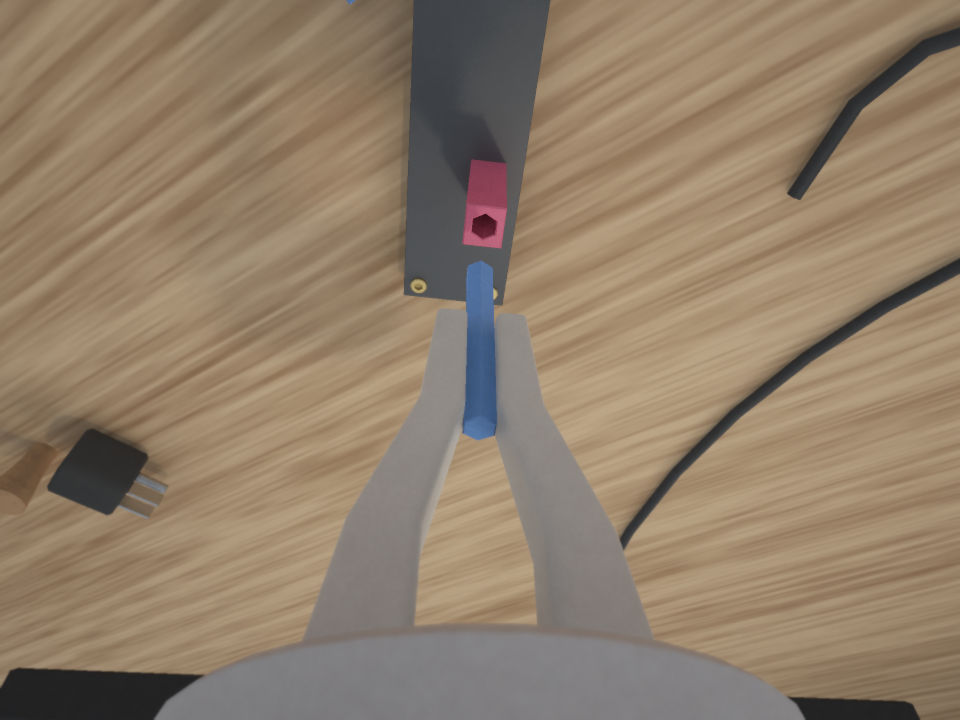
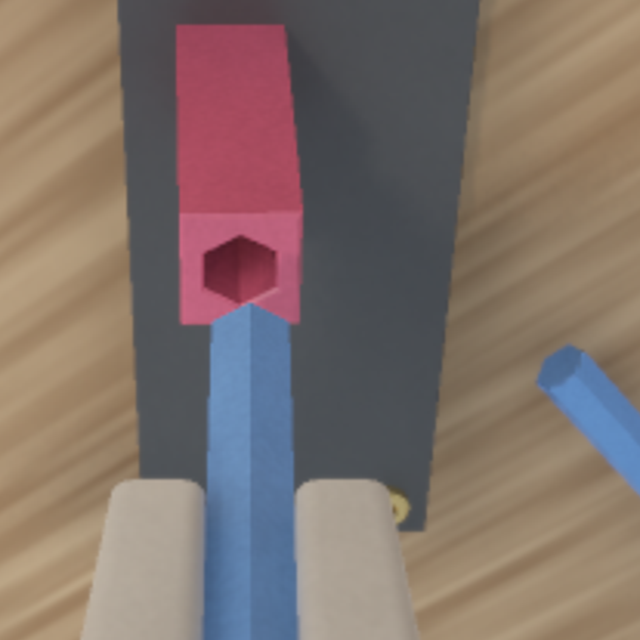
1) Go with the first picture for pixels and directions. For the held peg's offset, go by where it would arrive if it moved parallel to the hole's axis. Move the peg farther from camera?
No

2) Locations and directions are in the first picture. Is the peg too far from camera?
Yes

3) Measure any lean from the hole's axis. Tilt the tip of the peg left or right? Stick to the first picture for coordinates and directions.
Right

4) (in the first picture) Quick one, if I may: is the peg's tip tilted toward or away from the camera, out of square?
Toward

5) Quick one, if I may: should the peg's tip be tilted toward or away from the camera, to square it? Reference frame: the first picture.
Away
